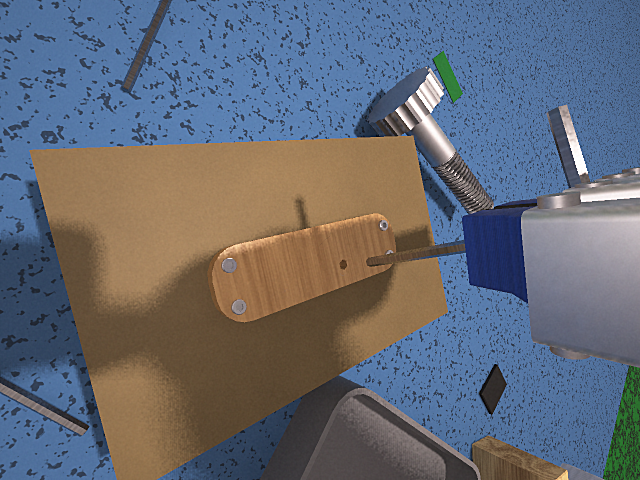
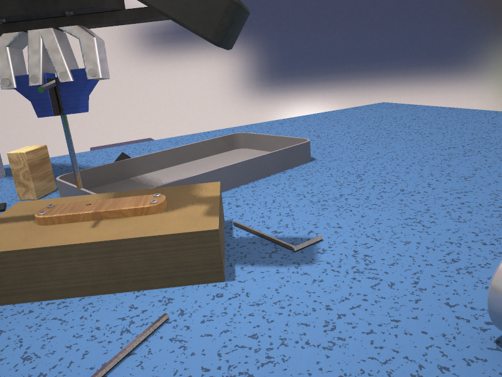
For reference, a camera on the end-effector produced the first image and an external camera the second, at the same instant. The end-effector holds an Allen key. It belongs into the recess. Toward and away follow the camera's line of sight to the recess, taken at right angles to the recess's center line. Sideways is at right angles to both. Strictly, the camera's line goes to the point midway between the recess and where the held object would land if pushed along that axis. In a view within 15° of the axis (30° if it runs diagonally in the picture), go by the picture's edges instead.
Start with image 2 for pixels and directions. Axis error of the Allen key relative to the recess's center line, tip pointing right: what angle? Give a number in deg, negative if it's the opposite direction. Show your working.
Tip at (80,188)
30 mm back along its center line: (69,139)
If it were straight, that would be at (69,138)
The difference has a component of 0.6 px left
At about 1.87 px/mm, that's 0.6 / 1.87 = 0.3 mm
Its tail end leans asin(0.3 / 30) = 1° that way, so its tip points right
=> 1

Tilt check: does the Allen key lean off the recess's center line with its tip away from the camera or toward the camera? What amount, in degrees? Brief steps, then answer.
If it were straight, the Allen key would be seen about 76° from end-on
It's seen about 70° from end-on
Its tail end leans 76 - 70 = 6° toward the camera, so its tip points away from the camera
=> away, 6 degrees

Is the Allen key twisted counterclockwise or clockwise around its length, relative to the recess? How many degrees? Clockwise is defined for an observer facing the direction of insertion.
Can't tell exactly from this view: somewhere between 15 degrees clockwise and 17 degrees counterclockwise. A closer look or another angle would help.

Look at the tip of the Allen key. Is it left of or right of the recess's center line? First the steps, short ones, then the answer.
Tip at (80,188), recess at (88,204)
Gap along the axis ≈ 10.6 mm
Pushed straight in, it lands at (83,205)
Its miss has a component of 4.6 px left
Scale that way ≈ 1.77 px/mm
Offset = 4.6 / 1.77 = 2.6 mm
=> left
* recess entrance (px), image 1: (343,264)
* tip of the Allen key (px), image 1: (369,262)
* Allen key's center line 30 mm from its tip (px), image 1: (441,250)
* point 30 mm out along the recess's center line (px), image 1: (407,263)
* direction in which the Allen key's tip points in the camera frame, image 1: [-0.51, 0.17, 0.84]
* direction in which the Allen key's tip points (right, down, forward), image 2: [0.06, 0.92, 0.39]
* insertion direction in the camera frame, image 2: [0.09, 0.95, 0.30]
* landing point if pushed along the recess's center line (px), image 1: (349,262)
